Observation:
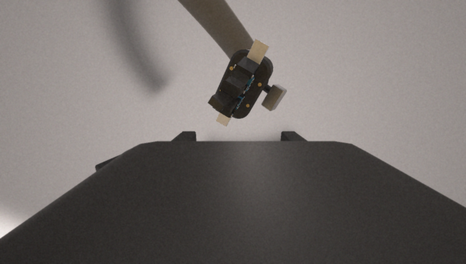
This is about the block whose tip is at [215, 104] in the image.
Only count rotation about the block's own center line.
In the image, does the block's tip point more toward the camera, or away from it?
toward
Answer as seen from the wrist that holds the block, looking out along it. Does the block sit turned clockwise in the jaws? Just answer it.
no
